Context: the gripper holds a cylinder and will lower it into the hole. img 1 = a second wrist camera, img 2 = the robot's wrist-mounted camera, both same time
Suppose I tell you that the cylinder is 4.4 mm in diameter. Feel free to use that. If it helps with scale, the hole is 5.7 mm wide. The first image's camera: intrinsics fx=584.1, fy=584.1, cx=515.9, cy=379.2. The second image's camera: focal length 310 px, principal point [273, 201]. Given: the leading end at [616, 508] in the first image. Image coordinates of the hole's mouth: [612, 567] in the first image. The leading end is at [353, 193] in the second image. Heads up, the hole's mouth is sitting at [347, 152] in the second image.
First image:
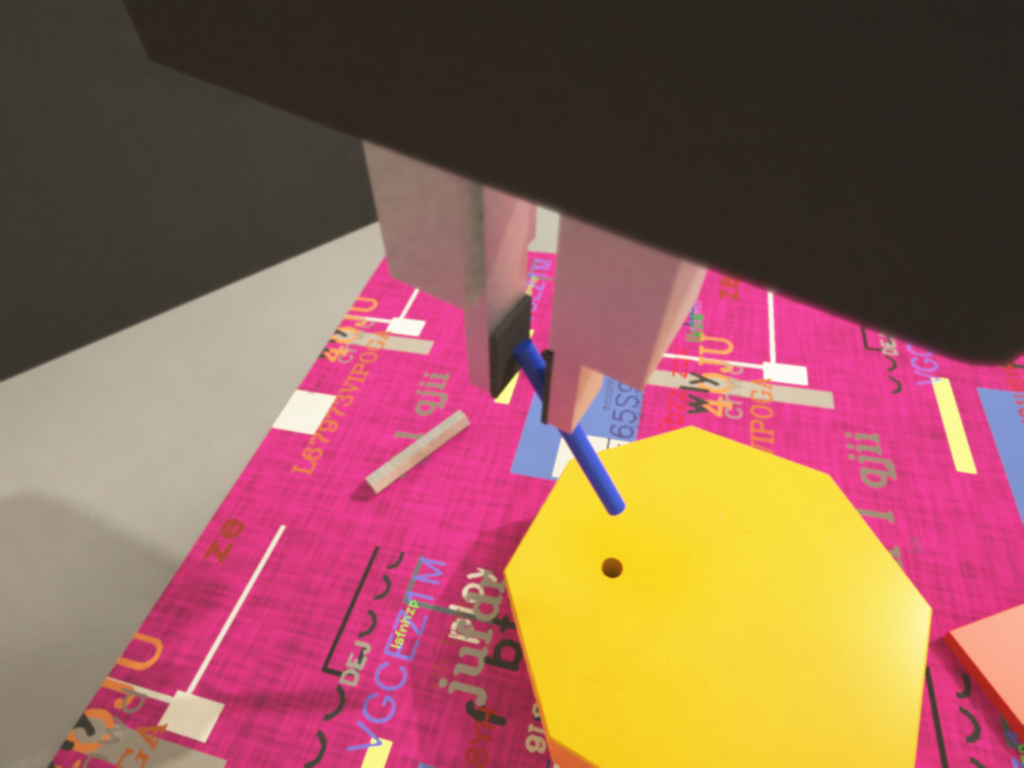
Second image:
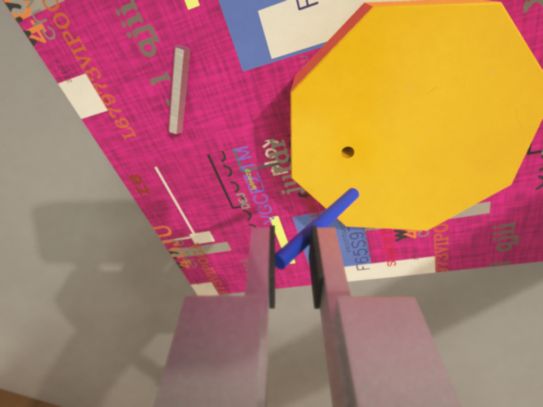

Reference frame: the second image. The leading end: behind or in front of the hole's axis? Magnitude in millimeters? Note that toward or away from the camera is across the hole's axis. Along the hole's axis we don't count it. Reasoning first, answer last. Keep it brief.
The second image: leading end at [353, 193], hole at [347, 152]
The first image: leading end at [616, 508], hole at [612, 567]
Let g be the gap along the axis, d the offset away from the second image's camera, and s the offset to the right in the second image
s ≈ -0.2 mm
In the second image it looks 14.5 mm out along the axis: 0.45 g + 0.89 d = 14.5
In the first image it looks 12.4 mm out along the axis: 0.42 g - 0.91 d - 0.08 s = 12.4
Solving: g = 30.9 mm, d = 0.7 mm
=> 0.7 mm behind
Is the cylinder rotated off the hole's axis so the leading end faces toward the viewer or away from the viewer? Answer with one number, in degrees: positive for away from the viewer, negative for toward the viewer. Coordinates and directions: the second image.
12
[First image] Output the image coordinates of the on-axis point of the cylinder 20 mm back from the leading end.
[576, 440]
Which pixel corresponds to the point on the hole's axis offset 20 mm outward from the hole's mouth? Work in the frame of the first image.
[615, 530]
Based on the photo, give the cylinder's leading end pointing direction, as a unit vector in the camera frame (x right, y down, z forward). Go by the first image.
[0.47, 0.78, 0.40]
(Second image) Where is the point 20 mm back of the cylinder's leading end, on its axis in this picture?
[324, 219]
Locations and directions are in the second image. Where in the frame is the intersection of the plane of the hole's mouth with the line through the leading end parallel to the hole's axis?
[347, 153]
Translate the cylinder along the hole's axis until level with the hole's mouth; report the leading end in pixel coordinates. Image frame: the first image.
[610, 569]
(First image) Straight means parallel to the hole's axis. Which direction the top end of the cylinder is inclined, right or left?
It is inclined to the left.
